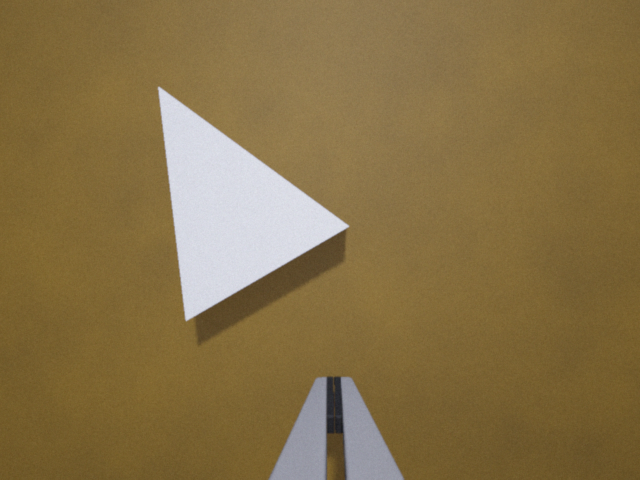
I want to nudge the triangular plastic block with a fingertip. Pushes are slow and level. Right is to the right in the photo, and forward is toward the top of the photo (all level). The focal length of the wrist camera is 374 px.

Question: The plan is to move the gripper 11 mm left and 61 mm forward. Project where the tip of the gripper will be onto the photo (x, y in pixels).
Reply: [298, 183]

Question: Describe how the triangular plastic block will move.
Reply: It slides, and turns counterclockwise by about 35° (seen from above).

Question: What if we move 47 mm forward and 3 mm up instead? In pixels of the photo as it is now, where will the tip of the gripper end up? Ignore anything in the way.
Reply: [334, 231]
